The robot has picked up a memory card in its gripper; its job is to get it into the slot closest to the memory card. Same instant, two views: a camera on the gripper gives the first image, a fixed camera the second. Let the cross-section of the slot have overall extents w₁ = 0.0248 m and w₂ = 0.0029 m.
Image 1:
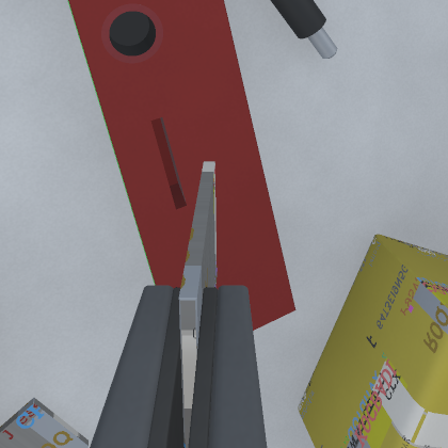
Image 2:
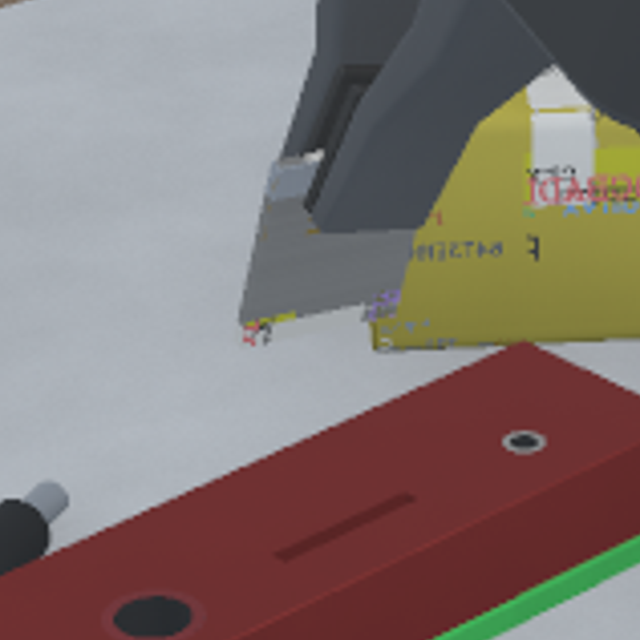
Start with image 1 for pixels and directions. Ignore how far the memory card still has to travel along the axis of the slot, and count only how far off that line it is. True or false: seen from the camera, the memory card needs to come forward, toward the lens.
False
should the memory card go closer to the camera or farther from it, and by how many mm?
farther from the camera, 0.8 mm
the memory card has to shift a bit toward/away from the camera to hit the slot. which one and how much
away, 0.8 mm
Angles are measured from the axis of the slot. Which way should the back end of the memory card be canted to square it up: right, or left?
It should be canted right.
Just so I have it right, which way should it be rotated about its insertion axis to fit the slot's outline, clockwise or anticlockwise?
Anticlockwise
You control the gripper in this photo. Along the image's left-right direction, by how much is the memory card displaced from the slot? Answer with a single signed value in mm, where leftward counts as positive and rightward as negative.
-3.5 mm
